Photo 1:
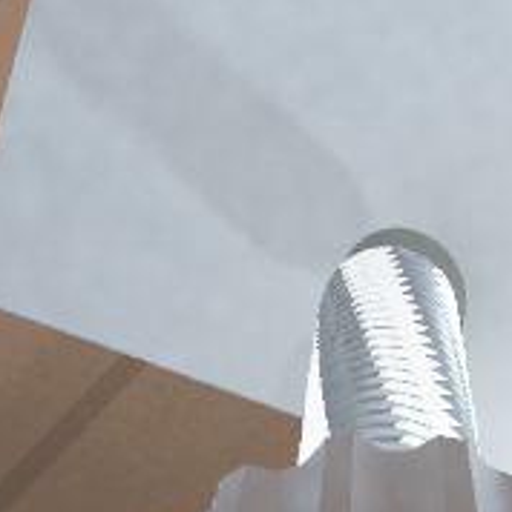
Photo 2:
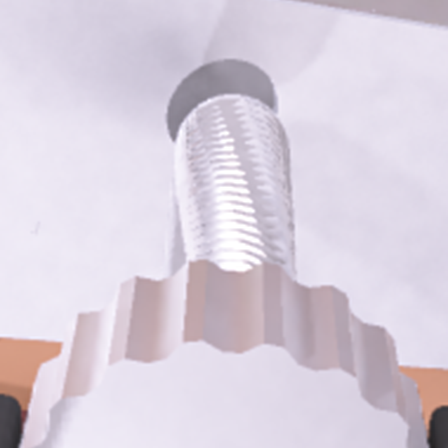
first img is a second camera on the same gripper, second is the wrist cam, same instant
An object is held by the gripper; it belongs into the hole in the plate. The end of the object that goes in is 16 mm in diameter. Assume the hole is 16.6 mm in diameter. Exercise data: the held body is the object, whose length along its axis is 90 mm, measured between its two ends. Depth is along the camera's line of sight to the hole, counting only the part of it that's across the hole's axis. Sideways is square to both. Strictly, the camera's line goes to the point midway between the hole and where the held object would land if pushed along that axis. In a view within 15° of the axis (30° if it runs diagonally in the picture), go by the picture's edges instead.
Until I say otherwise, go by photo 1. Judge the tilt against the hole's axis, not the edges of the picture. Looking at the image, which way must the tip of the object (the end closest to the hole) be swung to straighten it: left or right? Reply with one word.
right
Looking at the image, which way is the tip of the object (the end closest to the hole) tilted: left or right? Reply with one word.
left
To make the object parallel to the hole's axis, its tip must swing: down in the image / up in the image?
down
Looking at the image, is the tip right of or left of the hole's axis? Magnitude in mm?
right, 1.0 mm
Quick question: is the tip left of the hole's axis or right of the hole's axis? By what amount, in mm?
right, 1.0 mm
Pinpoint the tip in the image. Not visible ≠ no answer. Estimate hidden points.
[387, 311]
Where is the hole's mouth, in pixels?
[399, 297]
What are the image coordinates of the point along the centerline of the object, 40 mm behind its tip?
[389, 475]
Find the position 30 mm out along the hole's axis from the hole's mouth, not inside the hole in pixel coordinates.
[324, 346]
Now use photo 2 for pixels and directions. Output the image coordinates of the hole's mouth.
[222, 112]
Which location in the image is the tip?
[232, 147]
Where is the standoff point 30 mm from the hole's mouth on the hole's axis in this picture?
[279, 230]
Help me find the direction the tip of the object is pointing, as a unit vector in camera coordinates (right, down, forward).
[0.01, -0.59, 0.81]
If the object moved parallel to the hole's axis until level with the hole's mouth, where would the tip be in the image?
[216, 113]
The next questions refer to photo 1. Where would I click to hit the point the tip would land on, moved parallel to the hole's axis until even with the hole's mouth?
[407, 298]
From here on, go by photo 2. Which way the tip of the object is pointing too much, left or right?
It points too much to the right.
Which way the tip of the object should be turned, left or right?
It should be turned to the left.
